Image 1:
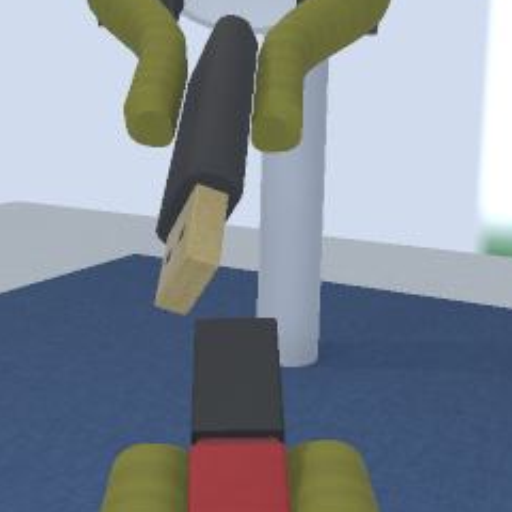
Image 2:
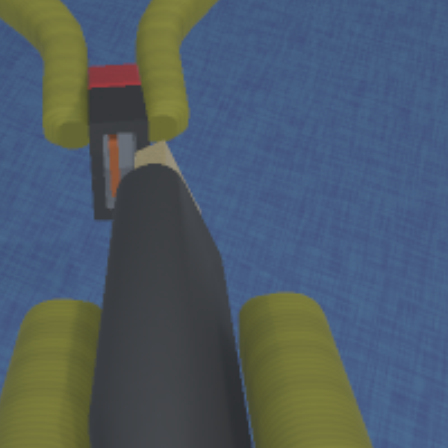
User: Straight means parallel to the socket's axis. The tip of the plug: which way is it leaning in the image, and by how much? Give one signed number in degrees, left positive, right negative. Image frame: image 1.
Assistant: 5°

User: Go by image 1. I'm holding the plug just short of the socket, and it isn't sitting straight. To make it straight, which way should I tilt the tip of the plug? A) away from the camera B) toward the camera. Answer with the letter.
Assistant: B

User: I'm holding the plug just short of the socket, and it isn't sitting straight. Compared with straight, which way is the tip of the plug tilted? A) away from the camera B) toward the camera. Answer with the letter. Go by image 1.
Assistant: A

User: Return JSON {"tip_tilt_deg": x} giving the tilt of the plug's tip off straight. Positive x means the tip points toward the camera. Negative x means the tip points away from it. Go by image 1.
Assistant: {"tip_tilt_deg": -5}

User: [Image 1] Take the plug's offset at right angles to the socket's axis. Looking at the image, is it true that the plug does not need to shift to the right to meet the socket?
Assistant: No

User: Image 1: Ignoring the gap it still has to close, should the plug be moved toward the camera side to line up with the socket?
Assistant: No
